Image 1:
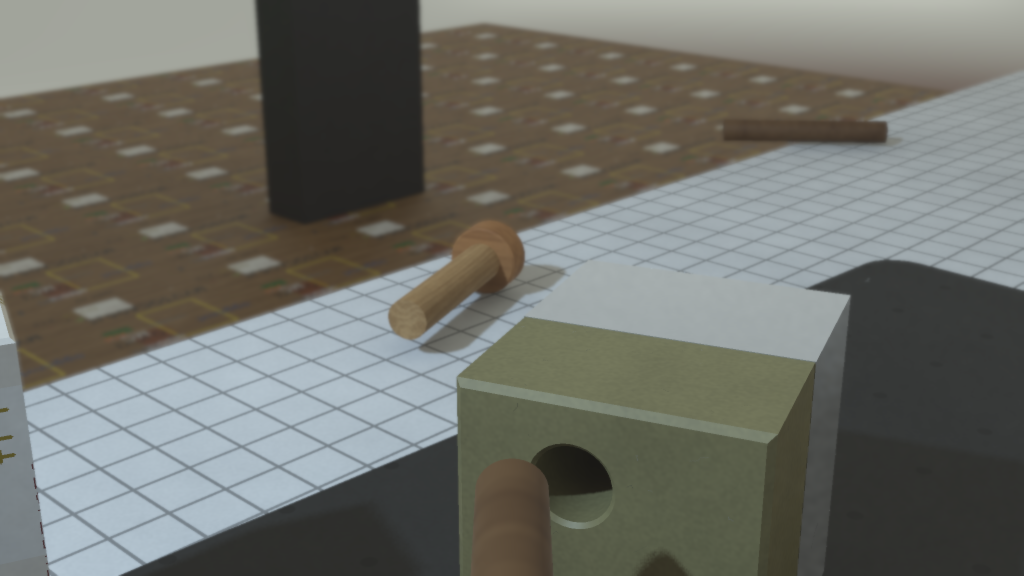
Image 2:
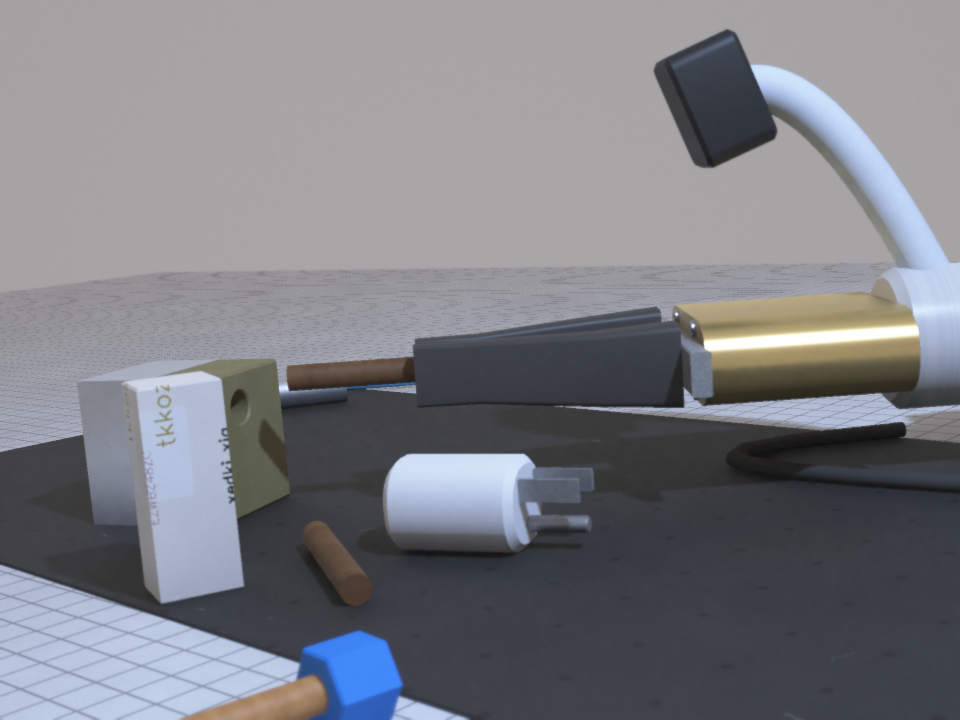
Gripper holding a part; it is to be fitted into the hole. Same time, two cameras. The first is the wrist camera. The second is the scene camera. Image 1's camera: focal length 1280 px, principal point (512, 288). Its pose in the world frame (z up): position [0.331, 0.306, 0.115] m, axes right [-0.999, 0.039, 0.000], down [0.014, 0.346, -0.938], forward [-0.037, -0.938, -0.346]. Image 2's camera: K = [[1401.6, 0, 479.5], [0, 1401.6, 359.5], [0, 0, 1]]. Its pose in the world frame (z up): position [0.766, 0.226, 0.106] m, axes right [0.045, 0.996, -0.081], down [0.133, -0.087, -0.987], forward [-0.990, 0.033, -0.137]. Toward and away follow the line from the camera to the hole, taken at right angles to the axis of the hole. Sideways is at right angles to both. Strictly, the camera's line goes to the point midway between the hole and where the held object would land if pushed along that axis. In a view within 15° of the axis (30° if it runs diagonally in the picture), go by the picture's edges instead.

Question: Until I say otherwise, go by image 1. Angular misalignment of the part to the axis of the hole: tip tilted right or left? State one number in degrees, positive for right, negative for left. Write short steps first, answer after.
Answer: Tip at (511, 491)
10 mm back along its center line: (511, 539)
If it were straight, that would be at (474, 534)
The difference has a component of 32.5 px right
At about 9.68 px/mm, that's 32.5 / 9.68 = 3.4 mm
Its tail end leans asin(3.4 / 10) = 20° that way, so its tip points left
So: -20
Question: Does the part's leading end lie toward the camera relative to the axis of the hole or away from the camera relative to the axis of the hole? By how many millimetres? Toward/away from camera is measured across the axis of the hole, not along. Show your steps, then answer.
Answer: Image 1: tip at (511, 491), hole at (570, 486)
Image 2: tip at (288, 378), hole at (240, 407)
Let g be the gap along the axis, d the offset away from image 1's camera, and s the offset to the right in image 1
s ≈ -5.0 mm
In image 1 it looks 4.5 mm out along the axis: 0.57 g + 0.82 d + 0.02 s = 4.5
In image 2 it looks 15.0 mm out along the axis: 0.84 g - 0.21 d + 0.5 s = 15.0
Solving: g = 18.9 mm, d = -7.6 mm
So: Toward, 7.6 mm
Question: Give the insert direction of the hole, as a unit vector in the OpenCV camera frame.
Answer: [0.40, -0.32, 0.86]
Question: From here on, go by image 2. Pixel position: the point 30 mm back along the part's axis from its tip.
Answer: (383, 371)
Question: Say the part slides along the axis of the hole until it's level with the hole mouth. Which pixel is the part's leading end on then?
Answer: (237, 379)
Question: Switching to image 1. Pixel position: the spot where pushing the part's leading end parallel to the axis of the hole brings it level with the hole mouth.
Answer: (572, 421)
